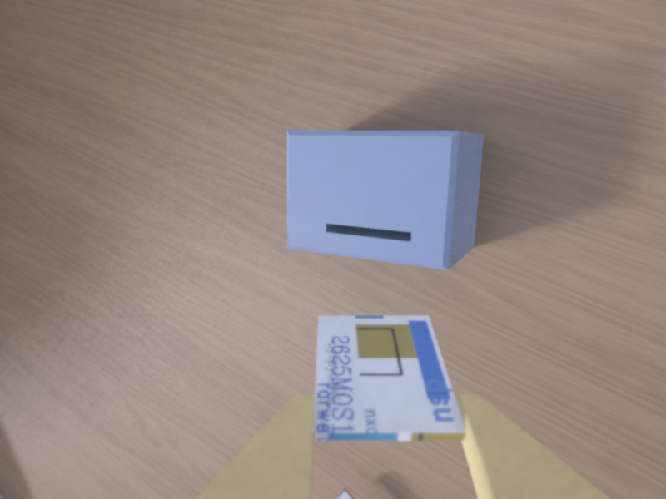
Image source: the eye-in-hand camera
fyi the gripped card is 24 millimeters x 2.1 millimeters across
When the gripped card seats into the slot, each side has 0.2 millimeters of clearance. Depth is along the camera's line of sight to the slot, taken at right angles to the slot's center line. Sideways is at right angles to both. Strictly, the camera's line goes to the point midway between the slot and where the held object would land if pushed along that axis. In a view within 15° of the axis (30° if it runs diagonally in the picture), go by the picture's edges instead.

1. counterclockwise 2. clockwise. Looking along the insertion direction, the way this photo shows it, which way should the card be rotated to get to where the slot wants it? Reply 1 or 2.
1
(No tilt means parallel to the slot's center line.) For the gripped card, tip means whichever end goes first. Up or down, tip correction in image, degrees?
Down 28°
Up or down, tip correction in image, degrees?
Down 28°
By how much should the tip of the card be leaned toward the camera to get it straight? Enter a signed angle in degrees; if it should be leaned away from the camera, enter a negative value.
15°
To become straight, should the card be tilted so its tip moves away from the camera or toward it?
It should be tilted so its tip moves toward the camera.
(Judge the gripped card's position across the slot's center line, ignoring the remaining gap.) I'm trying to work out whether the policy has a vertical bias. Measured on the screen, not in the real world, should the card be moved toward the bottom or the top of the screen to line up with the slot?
Top
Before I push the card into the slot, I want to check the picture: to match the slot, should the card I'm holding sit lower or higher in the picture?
higher
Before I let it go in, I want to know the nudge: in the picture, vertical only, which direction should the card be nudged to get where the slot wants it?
Up
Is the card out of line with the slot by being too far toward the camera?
Yes
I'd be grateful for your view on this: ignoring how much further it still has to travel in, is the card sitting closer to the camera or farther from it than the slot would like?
closer
